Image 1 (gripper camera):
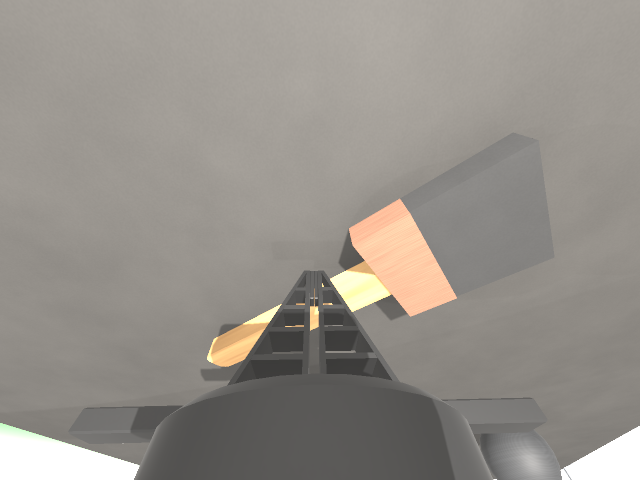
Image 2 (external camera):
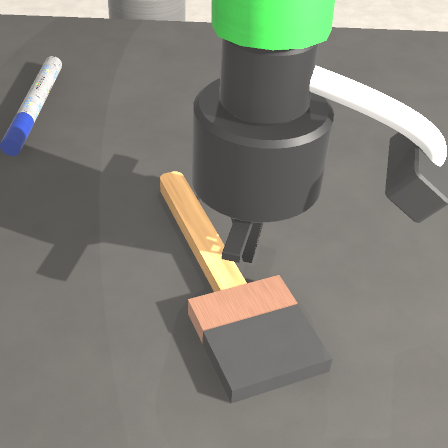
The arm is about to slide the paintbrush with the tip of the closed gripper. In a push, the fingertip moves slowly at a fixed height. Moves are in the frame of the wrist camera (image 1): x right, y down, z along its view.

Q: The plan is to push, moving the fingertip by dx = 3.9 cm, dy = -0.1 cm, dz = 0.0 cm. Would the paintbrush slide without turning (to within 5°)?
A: Yes

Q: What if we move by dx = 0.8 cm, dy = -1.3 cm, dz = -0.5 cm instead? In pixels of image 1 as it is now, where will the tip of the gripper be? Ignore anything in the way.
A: (330, 249)

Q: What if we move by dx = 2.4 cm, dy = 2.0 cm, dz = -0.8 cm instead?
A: (363, 318)

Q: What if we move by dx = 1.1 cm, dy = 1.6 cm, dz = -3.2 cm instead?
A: (341, 333)

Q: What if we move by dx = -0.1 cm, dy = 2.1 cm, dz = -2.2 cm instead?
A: (311, 334)
